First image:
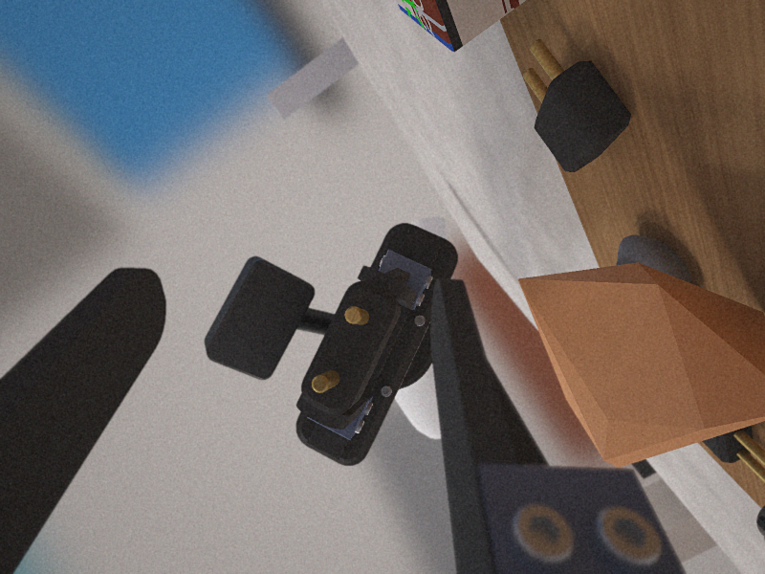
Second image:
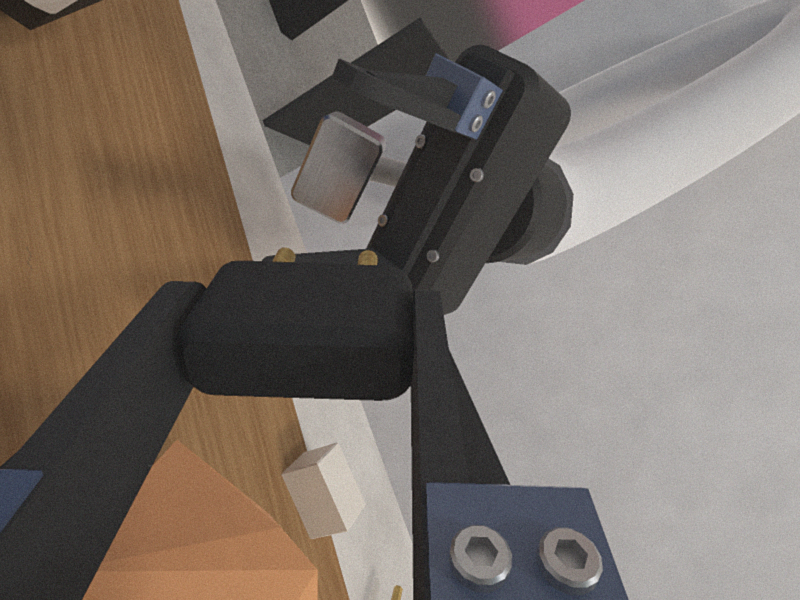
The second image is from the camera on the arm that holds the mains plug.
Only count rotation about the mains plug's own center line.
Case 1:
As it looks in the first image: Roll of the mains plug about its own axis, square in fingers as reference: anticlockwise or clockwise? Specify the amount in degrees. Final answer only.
0°

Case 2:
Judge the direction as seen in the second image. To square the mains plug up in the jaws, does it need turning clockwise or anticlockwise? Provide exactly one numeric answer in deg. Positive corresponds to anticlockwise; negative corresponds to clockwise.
0

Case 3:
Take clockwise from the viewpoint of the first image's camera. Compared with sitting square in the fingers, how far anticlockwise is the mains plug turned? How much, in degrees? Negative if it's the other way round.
0
